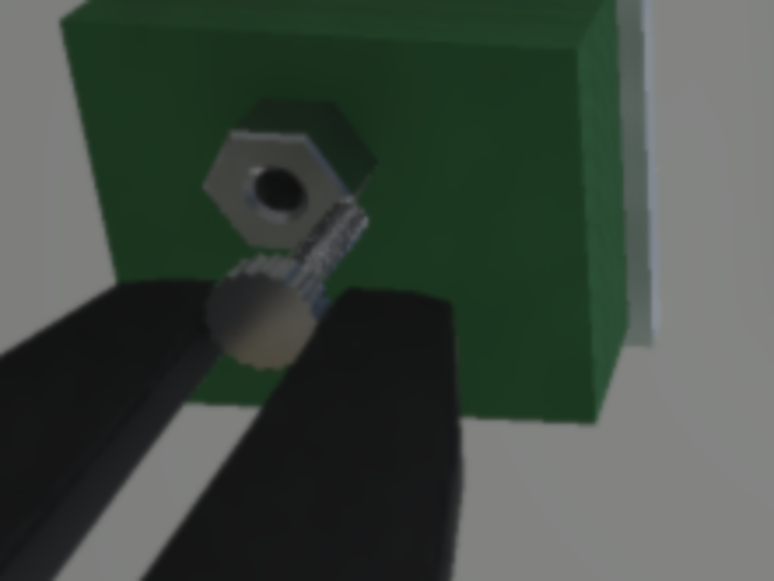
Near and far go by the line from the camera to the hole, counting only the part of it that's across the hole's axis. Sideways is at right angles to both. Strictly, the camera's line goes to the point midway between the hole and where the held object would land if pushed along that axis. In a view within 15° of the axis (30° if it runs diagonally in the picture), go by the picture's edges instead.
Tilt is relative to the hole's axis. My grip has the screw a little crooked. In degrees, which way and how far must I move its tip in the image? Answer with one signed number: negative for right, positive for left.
3°
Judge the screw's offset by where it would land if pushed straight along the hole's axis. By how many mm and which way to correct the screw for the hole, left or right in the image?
5.2 mm left
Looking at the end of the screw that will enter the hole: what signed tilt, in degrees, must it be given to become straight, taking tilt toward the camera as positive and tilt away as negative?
4°
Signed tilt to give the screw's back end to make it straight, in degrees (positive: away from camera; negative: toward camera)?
+4°
